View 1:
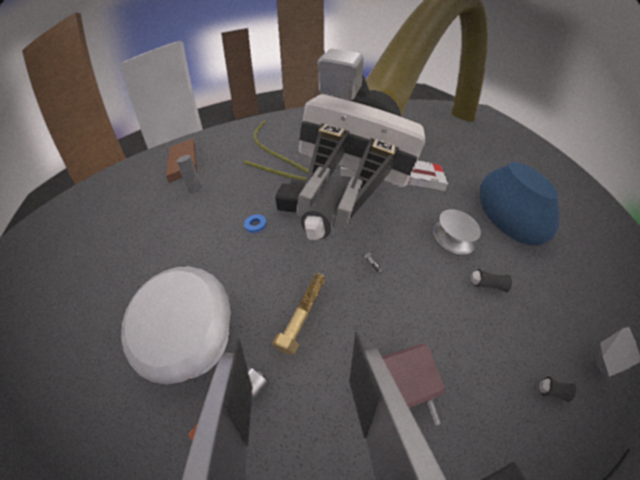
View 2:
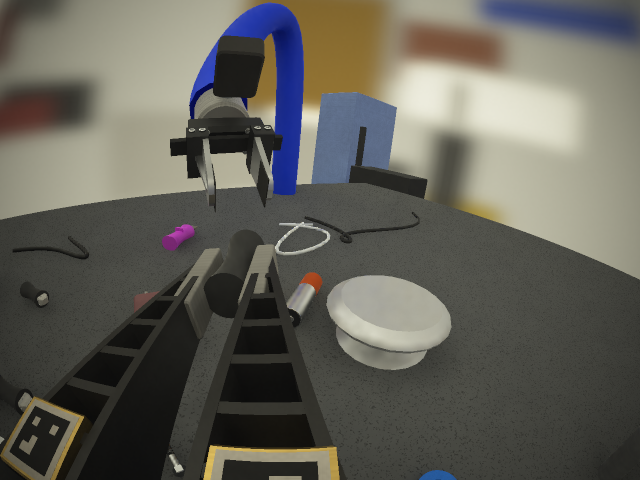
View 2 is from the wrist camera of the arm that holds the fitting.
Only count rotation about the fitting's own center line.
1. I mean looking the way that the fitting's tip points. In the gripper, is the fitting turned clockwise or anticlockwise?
Clockwise

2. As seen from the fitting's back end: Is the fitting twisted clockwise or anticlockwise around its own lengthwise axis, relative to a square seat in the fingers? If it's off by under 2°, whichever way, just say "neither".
Clockwise

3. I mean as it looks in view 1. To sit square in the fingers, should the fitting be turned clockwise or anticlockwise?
Clockwise
